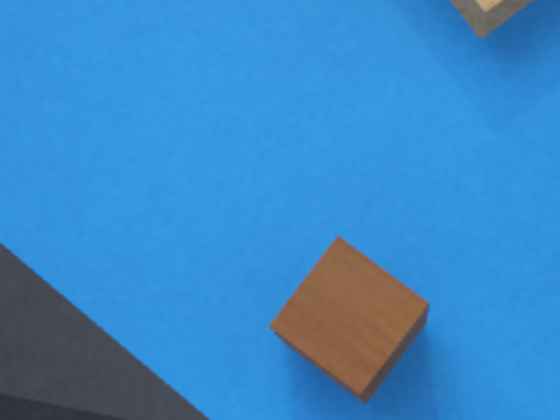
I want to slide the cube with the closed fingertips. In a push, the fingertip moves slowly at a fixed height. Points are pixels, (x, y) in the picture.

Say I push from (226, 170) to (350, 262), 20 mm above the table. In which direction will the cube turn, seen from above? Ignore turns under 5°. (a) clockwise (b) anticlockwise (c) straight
a
